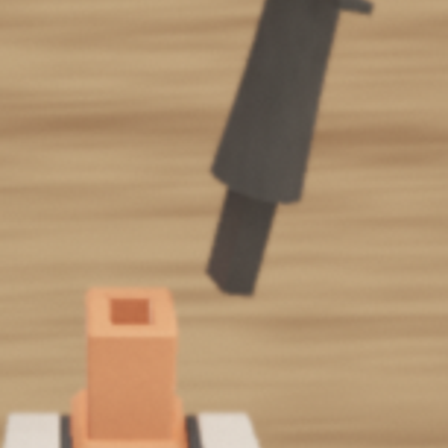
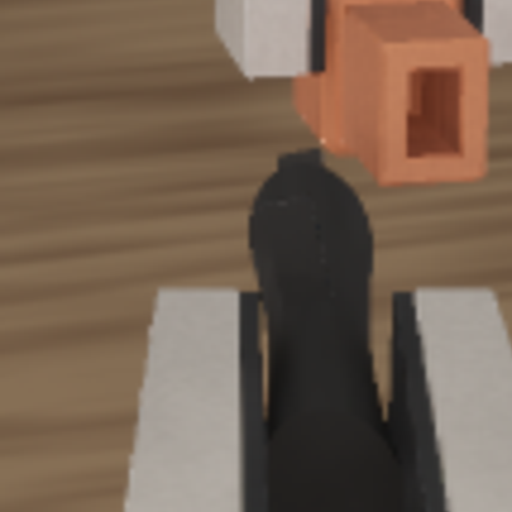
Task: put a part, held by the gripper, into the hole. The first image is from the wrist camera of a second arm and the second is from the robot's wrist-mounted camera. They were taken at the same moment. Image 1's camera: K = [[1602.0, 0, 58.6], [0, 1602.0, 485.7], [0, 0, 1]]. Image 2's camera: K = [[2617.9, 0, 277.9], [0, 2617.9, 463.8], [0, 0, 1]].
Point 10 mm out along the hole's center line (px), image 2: (472, 153)
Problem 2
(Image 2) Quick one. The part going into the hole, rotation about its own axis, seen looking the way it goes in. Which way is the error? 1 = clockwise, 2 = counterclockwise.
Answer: 2
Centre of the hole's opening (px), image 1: (130, 309)
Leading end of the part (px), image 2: (306, 186)
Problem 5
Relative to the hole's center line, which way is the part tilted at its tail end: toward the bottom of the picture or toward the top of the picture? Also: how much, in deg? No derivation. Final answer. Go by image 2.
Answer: Down, 3.2 deg
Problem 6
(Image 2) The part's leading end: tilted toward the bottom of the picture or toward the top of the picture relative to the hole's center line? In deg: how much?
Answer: Up, 3.2 deg
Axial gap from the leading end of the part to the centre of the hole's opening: 1 mm
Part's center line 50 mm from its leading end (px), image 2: (331, 495)
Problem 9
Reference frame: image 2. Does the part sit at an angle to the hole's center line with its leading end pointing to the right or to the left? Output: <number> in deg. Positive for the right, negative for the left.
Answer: +11.6
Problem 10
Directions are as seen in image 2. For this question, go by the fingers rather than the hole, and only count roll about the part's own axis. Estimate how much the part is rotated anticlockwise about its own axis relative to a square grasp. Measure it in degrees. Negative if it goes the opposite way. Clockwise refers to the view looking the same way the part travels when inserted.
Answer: +12.5
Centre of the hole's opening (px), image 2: (434, 114)
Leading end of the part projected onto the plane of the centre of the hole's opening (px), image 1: (228, 290)
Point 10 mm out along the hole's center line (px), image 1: (133, 215)
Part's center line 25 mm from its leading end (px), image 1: (292, 45)
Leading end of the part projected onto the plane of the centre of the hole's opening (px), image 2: (305, 184)
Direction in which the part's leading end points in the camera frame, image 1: [-0.20, 0.88, 0.44]
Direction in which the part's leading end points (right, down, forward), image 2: [-0.02, -0.47, 0.88]
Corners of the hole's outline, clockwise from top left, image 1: (108, 295), (149, 295), (153, 323), (110, 323)
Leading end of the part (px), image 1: (228, 285)
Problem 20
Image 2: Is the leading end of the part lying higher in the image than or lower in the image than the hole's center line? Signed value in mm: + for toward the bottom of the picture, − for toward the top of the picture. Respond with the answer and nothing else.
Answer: +5
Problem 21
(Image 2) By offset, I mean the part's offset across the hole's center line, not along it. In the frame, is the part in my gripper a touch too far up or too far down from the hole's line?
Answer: down
